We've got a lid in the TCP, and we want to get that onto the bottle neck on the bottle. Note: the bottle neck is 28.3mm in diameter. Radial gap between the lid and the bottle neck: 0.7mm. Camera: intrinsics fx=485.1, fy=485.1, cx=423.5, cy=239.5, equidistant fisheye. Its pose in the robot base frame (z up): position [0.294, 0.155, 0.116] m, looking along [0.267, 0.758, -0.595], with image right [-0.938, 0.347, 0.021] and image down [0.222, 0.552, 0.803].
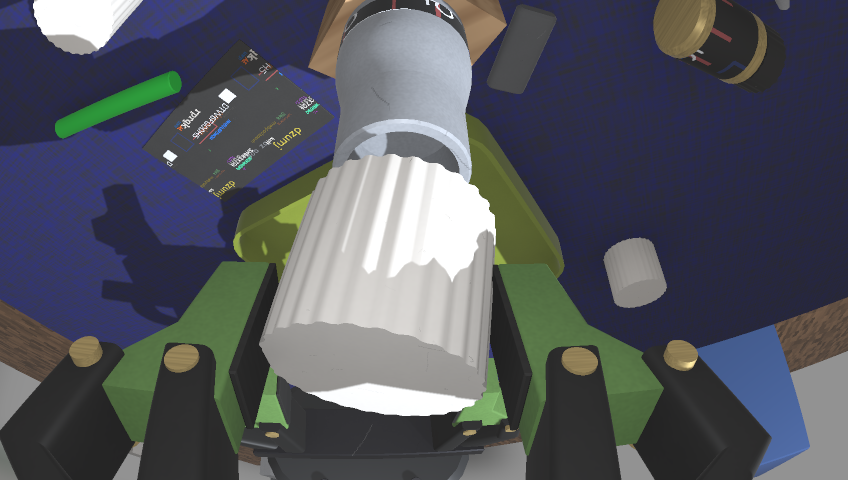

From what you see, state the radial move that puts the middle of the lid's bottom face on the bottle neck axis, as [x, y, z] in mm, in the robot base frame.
[0.2, 0.6, 0.0]
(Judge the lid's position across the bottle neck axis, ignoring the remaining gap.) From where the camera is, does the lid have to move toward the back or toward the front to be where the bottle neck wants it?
back
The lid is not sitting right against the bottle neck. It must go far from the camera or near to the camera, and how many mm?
Far from the camera, by 1 mm.
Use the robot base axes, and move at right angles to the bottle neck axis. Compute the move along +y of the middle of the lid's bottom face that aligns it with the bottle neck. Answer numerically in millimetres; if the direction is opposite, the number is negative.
1
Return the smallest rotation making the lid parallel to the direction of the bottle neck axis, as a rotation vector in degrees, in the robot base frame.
[-5, -7, 0]
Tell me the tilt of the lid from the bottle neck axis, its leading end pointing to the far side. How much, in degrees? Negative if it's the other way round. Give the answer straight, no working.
1
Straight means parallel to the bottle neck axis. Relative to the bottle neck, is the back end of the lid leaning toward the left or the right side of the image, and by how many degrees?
Toward the left side, 9 degrees
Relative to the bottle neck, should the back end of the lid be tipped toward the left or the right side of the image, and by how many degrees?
Toward the right side, 9 degrees
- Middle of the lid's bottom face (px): (401, 225)
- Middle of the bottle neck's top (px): (402, 174)
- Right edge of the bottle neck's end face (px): (468, 176)
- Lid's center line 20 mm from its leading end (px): (381, 320)
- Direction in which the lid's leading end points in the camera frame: [0.13, -0.78, 0.62]
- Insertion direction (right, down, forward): [-0.02, -0.80, 0.59]
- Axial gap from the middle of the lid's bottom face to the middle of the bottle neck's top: 13 mm
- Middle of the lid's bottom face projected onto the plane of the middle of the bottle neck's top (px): (401, 172)
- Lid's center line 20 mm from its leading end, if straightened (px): (400, 323)
